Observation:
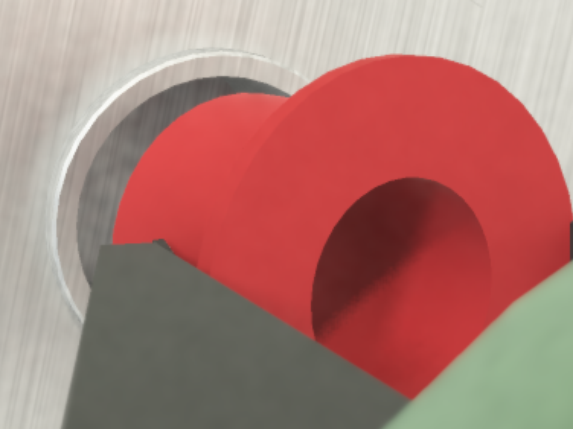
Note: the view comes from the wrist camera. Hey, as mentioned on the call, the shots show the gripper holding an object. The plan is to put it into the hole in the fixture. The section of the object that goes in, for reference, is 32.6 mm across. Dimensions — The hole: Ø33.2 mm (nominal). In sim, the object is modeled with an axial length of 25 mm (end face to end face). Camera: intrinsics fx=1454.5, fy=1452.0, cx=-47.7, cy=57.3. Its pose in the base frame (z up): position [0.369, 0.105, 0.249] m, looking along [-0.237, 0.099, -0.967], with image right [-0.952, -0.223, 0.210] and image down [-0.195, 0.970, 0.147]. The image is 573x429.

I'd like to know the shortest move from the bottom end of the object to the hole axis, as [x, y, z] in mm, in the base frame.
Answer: [-1.1, -0.3, 0.0]
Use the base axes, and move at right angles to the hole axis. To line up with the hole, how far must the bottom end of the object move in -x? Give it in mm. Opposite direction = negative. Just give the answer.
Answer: 1
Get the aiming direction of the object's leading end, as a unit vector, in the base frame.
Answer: [0.20, 0.12, -0.97]
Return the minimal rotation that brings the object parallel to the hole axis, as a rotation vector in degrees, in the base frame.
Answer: [-7, 12, 0]
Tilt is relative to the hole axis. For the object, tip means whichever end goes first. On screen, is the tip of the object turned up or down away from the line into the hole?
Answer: down
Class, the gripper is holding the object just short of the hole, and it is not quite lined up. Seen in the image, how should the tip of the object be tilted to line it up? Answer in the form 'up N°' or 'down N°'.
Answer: up 4°
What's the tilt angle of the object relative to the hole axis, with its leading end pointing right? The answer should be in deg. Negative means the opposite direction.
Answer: -13
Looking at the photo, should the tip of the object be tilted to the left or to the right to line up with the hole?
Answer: To the right.
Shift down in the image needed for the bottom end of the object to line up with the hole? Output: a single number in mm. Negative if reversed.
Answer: 0
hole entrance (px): (215, 218)
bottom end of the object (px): (241, 243)
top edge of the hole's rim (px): (219, 76)
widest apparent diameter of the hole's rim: 288 px
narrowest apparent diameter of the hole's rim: 262 px
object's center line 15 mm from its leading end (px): (332, 270)
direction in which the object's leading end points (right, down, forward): [-0.42, -0.07, 0.90]
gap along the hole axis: 10 mm
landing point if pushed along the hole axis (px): (205, 219)
